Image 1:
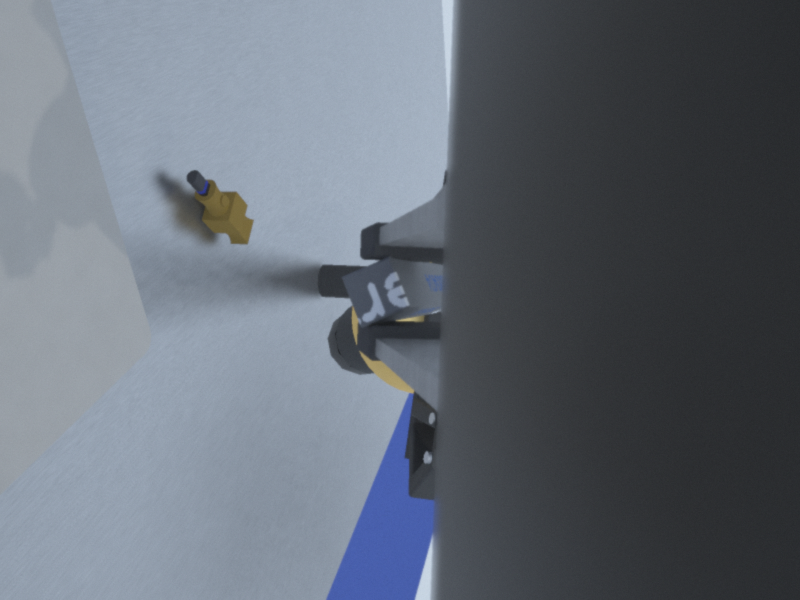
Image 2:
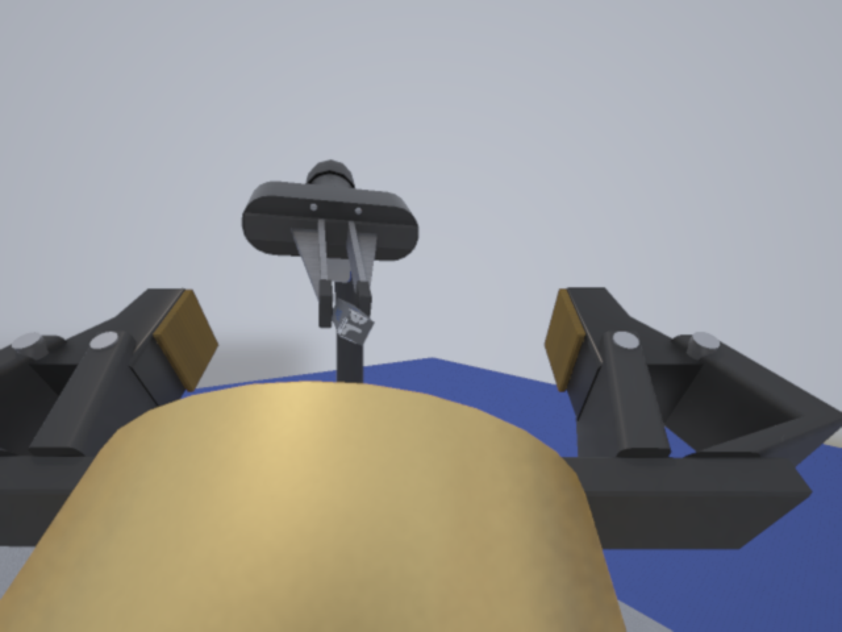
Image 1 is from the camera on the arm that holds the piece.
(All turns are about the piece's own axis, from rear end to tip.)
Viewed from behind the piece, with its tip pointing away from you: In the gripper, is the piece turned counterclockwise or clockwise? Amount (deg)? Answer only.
Counterclockwise, 24 degrees
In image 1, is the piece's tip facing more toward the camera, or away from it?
Away
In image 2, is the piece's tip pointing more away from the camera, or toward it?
Toward
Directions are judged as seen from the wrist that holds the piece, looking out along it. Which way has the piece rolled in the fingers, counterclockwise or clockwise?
Counterclockwise
